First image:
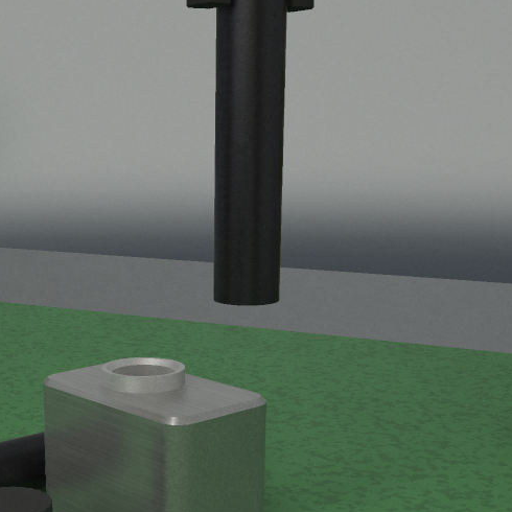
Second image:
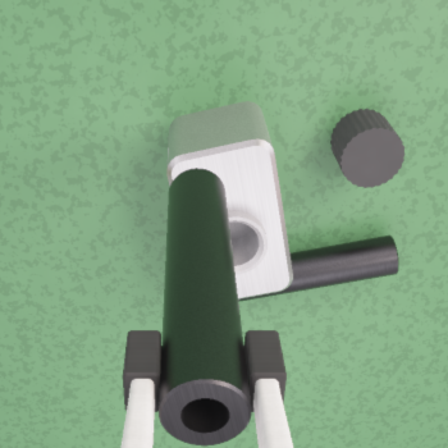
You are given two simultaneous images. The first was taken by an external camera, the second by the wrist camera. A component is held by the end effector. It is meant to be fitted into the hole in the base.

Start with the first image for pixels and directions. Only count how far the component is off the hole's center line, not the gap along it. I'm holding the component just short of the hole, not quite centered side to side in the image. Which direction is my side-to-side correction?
Leftward.
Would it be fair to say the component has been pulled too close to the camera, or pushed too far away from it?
pulled
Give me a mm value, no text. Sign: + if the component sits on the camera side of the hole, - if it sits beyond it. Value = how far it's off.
23.6
